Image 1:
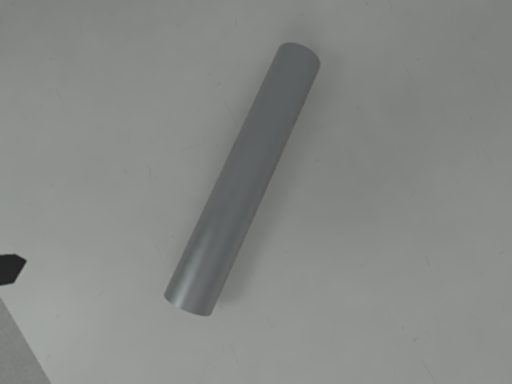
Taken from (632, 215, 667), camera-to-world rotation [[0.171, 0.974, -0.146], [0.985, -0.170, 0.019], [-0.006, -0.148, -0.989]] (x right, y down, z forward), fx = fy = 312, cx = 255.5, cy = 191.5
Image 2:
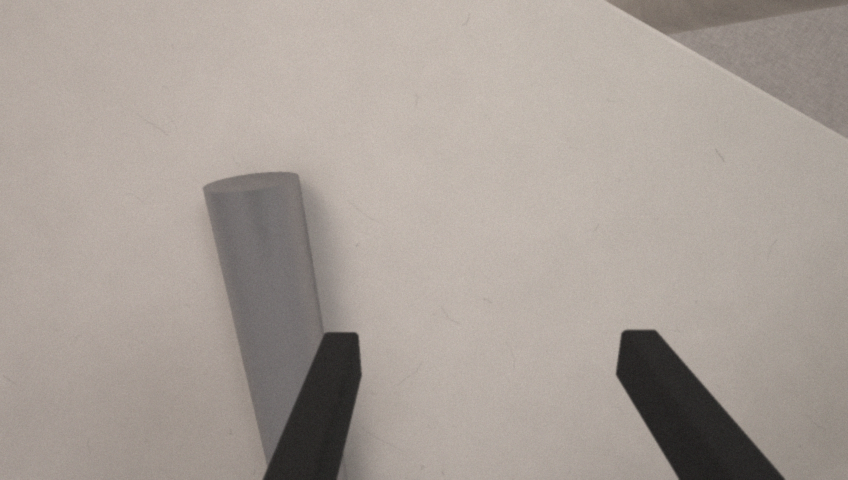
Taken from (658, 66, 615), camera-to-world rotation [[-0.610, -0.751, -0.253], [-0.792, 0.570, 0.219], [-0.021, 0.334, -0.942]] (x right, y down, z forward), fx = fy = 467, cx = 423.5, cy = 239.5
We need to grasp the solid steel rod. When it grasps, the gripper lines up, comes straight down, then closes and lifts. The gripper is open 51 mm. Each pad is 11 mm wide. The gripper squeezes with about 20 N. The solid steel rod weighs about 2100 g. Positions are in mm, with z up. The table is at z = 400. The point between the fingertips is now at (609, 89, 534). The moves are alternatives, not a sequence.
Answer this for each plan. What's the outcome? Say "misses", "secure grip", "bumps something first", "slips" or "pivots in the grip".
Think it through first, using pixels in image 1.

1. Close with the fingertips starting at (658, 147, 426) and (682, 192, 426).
Open fingertips: (174, 289) and (239, 311)
Their height above the table: 26 mm
Way in: a finger hits the solid steel rod at (168, 297).
Answer: bumps something first

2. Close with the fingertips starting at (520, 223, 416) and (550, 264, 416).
Open fingertips: (244, 105) and (299, 131)
Their height above the table: 16 mm
Way in: clear.
The fingers overlap it by 23 mm from their tips.
Width at the pads: 39 mm
Once gripped, the pads press on it head-on.
Weight: about 2100 g
Center of mass: (246, 174), 53 mm horizontally from the middle of where it's gripped
That's more twist than the pads can resist.
Answer: pivots in the grip
